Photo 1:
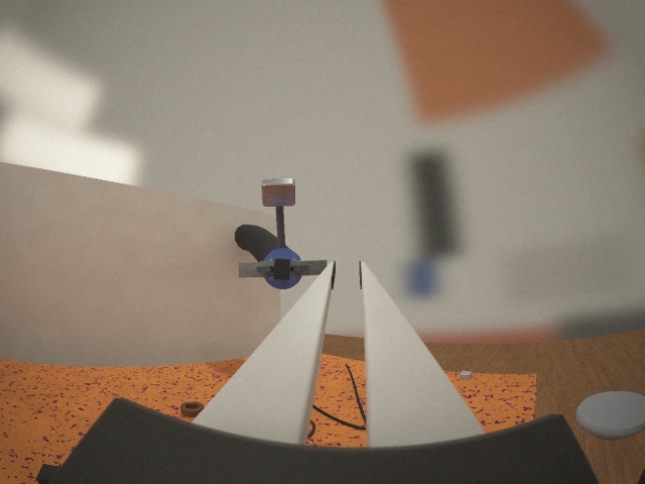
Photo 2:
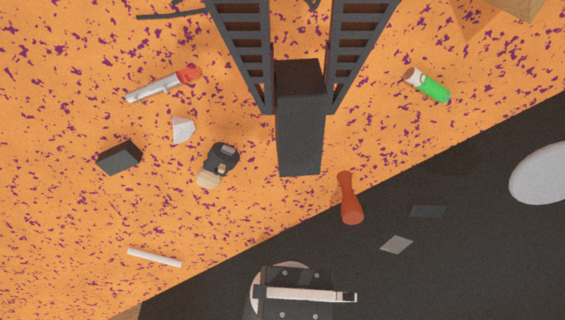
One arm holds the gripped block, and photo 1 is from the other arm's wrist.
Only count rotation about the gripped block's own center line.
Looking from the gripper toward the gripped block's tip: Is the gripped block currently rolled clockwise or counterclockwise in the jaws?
Counterclockwise
